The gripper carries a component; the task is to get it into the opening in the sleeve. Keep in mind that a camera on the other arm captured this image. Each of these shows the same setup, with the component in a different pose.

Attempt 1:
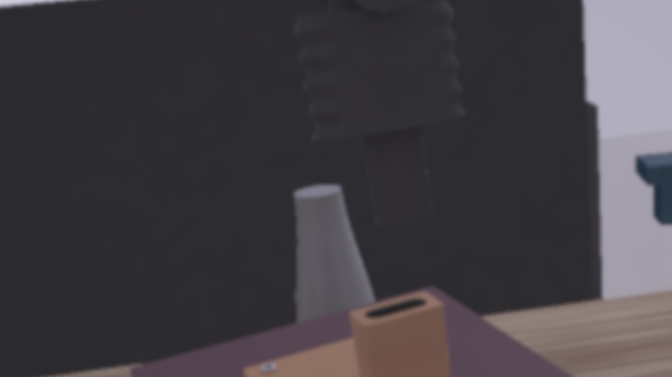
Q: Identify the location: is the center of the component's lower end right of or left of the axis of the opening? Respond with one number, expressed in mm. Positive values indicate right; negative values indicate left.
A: 4.0
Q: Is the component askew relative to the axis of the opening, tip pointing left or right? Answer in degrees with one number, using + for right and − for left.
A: 1
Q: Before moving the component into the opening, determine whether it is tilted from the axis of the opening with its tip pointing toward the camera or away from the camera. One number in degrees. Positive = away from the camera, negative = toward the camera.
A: -3
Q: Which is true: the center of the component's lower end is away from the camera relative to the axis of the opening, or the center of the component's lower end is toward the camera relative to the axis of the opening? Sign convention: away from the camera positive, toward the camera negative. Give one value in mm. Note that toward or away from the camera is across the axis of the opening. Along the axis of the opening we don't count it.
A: 1.6
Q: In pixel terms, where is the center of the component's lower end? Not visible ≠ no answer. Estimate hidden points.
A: [405, 221]

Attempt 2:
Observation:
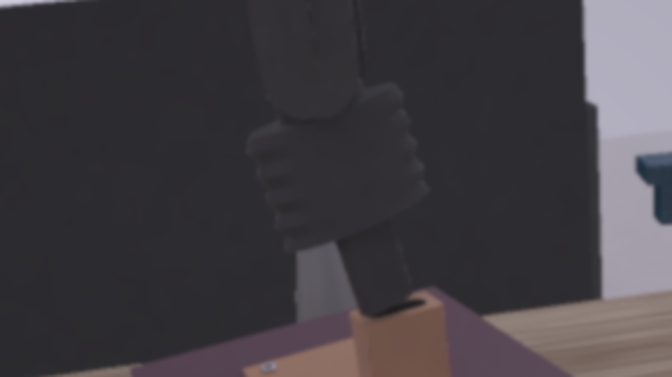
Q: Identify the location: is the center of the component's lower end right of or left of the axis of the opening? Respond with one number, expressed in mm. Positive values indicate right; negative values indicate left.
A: -1.7
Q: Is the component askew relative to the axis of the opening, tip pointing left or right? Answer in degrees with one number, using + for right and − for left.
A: 10
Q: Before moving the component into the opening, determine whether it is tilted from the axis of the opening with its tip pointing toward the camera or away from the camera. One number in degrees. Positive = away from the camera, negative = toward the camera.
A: 3
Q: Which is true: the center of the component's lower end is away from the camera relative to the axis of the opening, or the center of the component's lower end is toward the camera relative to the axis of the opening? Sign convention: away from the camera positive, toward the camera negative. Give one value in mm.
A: -3.5
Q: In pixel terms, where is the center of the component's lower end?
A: [387, 304]

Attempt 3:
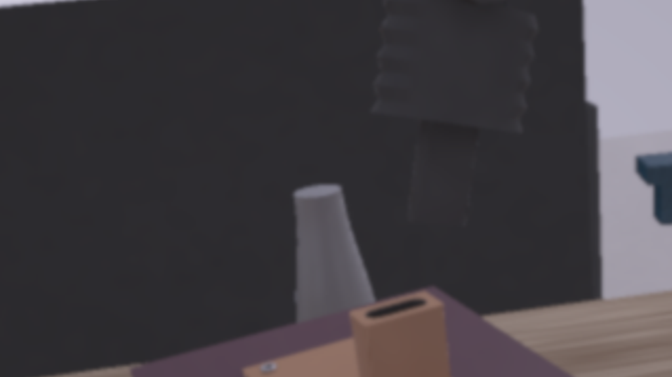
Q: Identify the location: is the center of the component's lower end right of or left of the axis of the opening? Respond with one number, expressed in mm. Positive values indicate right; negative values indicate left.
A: 10.1
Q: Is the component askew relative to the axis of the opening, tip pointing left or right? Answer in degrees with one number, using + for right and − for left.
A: -14
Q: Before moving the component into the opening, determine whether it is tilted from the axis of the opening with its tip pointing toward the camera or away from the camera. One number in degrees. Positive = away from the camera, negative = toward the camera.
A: -8
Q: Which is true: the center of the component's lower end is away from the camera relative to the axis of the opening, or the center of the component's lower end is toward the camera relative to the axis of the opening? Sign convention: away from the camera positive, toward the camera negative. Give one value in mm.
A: -5.3
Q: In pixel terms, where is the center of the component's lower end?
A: [436, 223]

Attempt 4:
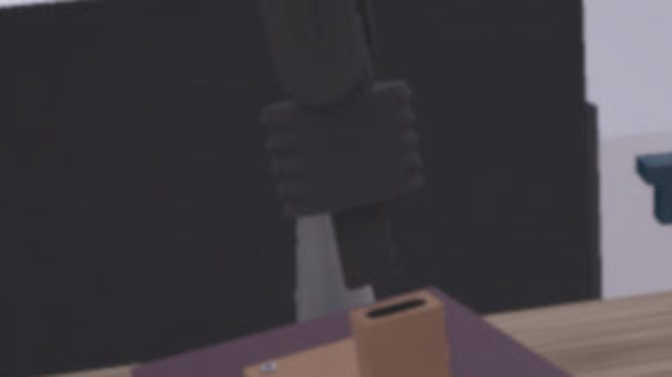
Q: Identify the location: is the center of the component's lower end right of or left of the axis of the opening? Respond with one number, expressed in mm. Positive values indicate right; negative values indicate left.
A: -4.5
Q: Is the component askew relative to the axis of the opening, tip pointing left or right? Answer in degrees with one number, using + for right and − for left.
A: 3
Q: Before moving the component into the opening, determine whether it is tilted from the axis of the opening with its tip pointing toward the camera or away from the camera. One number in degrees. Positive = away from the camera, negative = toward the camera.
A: 0
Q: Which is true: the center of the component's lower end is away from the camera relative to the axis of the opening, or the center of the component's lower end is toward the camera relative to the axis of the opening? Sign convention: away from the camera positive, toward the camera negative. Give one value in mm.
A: 11.7
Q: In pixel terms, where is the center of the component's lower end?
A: [371, 281]

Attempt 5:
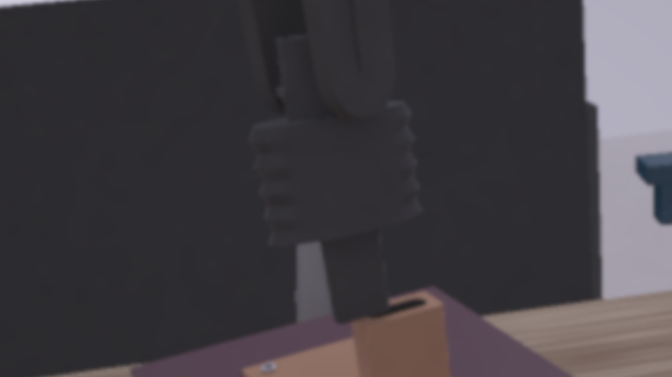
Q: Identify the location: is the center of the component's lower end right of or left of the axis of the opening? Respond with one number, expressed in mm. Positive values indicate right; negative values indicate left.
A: -7.1
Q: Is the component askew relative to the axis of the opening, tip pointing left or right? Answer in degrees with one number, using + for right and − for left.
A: 0
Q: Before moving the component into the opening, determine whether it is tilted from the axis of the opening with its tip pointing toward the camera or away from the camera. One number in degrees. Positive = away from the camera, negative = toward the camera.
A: 0
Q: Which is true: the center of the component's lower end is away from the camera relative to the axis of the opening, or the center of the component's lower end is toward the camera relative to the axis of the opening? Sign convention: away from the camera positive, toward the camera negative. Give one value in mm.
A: -2.5
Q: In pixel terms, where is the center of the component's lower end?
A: [362, 315]

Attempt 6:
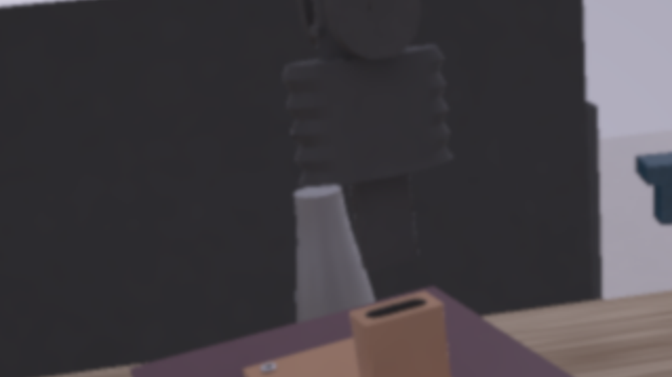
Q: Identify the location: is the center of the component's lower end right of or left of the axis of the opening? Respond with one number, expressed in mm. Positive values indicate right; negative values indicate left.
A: 0.0
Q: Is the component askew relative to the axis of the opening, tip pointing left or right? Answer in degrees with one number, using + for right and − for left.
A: 0
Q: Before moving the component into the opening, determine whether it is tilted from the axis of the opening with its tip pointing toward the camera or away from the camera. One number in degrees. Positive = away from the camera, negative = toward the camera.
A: 0
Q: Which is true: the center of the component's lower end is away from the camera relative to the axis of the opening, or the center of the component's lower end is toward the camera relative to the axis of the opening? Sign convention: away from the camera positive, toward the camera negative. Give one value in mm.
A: 0.0
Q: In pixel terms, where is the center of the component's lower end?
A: [390, 262]

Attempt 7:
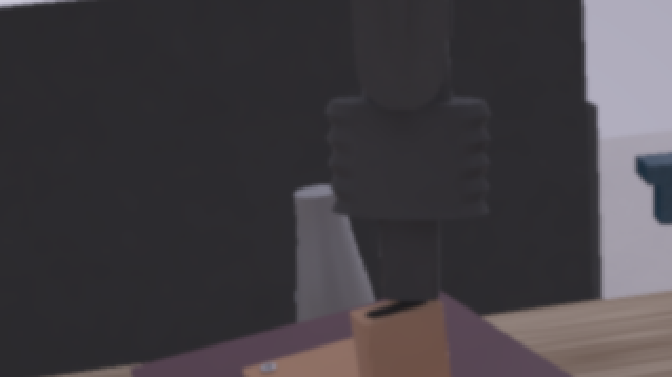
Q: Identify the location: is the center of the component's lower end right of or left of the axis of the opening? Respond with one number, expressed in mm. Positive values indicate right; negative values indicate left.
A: 3.4
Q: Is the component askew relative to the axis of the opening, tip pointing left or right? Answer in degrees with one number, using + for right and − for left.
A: -5
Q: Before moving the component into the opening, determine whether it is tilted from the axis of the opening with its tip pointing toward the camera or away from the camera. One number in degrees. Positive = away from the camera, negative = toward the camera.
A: 1
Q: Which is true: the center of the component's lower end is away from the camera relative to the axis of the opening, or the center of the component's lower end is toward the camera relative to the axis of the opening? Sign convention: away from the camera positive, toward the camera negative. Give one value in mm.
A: 2.3
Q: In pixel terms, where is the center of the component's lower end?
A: [411, 297]

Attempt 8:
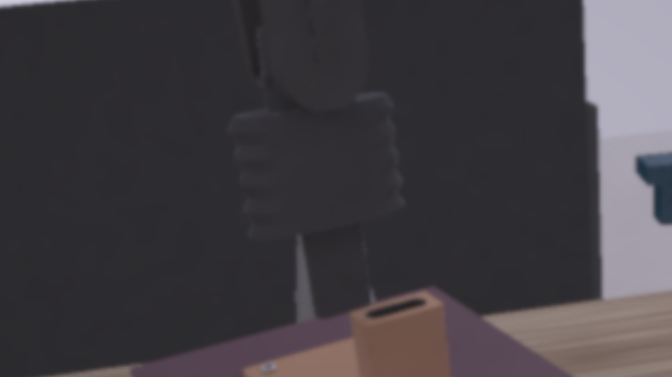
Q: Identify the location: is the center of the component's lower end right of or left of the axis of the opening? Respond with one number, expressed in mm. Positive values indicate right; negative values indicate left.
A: -10.7
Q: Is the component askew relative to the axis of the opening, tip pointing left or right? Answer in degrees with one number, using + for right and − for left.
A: 0
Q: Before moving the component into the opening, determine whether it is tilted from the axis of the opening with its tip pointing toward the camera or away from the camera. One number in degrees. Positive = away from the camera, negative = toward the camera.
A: 0
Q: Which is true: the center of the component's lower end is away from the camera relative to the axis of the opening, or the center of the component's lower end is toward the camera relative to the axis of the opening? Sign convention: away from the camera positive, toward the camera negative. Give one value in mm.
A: -3.8
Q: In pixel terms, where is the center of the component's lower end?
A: [343, 310]
